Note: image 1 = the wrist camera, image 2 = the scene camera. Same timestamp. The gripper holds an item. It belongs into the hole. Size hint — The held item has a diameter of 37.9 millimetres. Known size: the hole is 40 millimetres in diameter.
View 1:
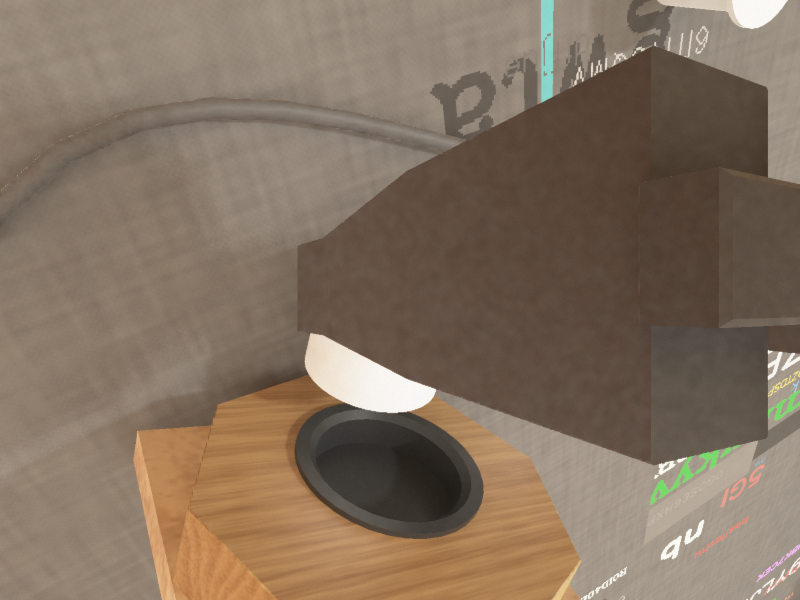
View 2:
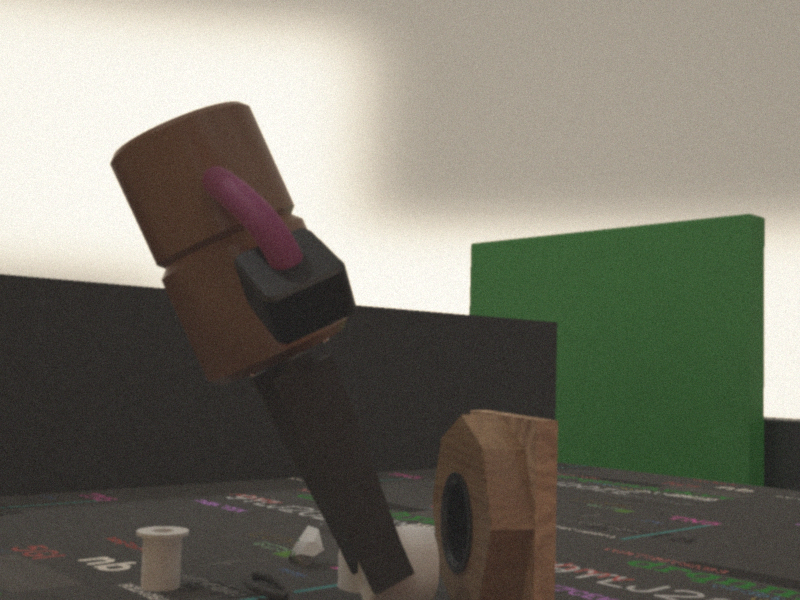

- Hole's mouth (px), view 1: (391, 459)
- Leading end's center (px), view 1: (371, 370)
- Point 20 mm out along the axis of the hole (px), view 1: (413, 396)
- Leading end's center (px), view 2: (426, 565)
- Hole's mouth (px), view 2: (454, 522)
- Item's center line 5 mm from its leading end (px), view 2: (417, 565)
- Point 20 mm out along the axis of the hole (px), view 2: (416, 522)
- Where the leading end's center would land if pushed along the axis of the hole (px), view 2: (452, 564)
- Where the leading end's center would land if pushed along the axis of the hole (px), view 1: (358, 410)

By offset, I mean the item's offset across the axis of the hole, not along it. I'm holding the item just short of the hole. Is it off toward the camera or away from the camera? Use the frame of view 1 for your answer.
It's off away from the camera.

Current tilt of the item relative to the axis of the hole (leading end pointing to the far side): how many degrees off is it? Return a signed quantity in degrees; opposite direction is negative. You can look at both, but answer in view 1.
3

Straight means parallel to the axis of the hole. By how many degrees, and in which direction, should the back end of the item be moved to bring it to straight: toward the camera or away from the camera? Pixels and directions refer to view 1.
3°, away from the camera

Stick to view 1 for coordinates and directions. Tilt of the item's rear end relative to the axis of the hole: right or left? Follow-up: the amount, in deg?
1° left

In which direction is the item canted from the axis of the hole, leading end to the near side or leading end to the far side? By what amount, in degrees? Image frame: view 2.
3° to the far side

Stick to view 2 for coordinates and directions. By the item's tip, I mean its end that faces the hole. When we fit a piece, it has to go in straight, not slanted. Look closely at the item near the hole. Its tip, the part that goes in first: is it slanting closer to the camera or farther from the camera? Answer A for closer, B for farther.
B
